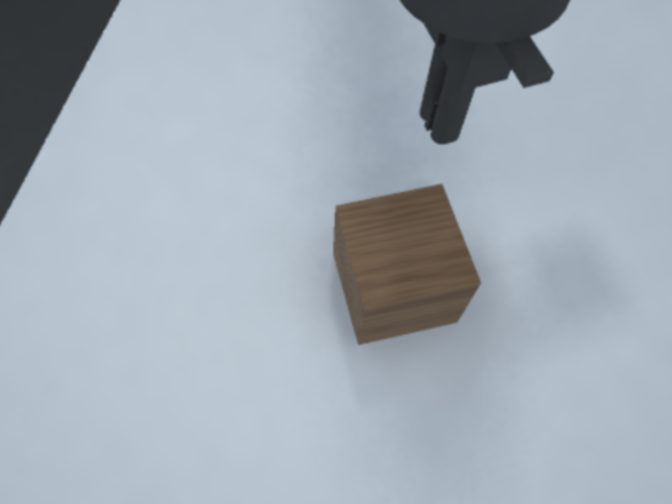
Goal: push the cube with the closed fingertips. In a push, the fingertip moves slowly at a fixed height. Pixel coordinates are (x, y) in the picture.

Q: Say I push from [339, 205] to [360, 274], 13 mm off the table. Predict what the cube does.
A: It slides, and turns counterclockwise by about 35° (seen from above).
